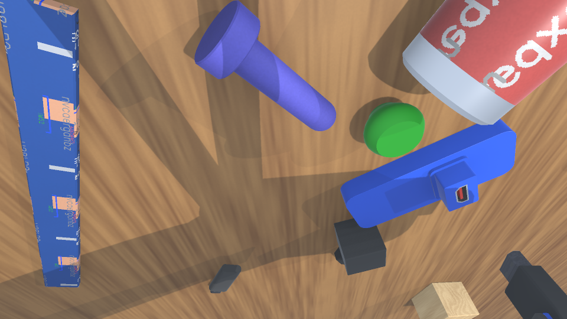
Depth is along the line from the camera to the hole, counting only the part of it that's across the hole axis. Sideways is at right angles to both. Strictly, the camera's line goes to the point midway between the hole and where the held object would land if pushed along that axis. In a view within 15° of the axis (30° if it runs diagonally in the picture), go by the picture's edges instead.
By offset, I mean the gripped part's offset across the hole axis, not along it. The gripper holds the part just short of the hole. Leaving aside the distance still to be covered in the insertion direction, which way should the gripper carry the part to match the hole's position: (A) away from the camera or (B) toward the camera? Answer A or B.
B
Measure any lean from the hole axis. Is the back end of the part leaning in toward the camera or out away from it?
toward
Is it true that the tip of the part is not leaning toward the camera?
Yes
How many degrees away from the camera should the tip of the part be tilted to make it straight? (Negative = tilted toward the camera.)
-17°
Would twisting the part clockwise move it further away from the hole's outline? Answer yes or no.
Yes
